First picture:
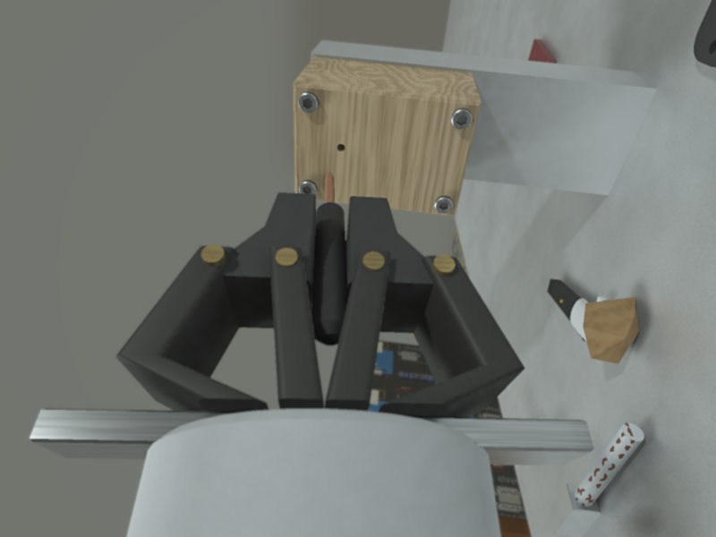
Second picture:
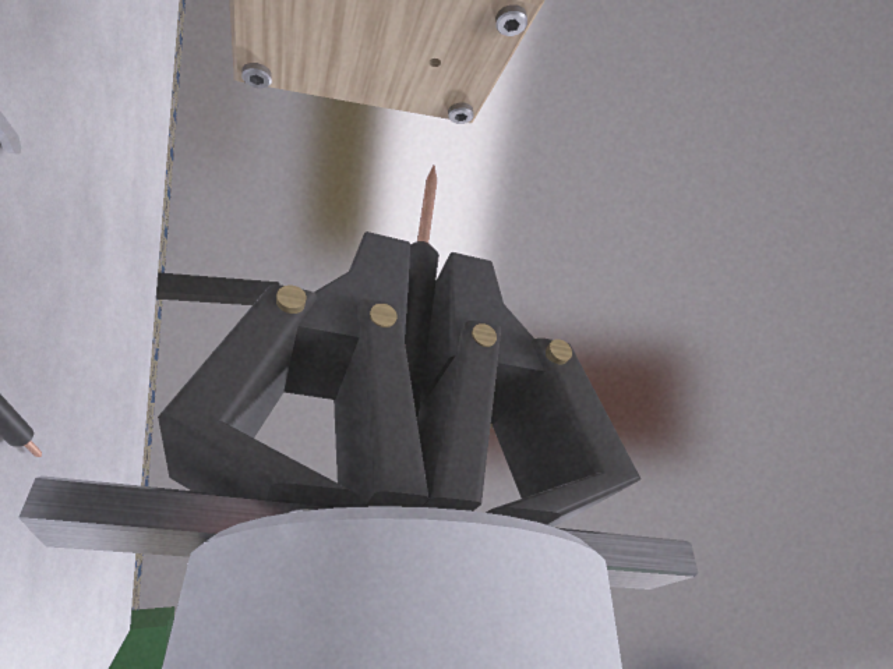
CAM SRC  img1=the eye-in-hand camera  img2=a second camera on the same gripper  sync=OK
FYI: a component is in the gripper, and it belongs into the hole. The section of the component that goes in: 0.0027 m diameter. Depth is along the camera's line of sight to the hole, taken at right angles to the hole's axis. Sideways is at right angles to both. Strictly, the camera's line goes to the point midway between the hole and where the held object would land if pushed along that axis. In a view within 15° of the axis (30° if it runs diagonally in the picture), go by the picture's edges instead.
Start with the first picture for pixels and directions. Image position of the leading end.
(329, 172)

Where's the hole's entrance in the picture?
(341, 147)

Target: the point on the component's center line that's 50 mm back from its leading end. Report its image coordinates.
(330, 280)

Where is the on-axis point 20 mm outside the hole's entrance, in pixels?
(332, 171)

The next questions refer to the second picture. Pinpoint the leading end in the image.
(433, 165)

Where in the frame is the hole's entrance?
(434, 62)

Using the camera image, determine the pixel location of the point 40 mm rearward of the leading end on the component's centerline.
(410, 324)

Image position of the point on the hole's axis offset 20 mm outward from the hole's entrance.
(436, 136)

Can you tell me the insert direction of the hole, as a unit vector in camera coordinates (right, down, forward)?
[-0.03, -0.97, 0.25]

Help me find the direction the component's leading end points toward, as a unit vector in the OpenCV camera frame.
[0.11, -0.93, 0.35]

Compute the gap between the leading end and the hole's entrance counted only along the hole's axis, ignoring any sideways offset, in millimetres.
25.9 mm

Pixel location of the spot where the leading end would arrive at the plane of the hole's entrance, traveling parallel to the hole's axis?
(431, 70)

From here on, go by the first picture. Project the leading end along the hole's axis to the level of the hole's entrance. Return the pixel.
(341, 140)

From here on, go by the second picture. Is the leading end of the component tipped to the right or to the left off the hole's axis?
right

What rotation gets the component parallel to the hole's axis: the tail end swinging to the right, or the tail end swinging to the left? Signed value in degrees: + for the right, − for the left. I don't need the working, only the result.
8

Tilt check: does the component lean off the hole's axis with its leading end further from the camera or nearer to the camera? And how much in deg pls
further, 6°

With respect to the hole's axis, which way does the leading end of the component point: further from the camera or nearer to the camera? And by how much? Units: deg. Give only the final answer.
further, 6°

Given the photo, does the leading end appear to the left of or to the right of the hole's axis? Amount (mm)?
left, 0.8 mm

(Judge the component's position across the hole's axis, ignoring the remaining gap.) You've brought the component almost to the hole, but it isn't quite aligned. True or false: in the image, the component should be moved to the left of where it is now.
False

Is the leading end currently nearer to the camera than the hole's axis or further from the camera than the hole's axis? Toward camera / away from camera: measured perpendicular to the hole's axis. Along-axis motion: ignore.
further

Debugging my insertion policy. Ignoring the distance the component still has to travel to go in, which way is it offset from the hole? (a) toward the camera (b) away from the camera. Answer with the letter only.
b
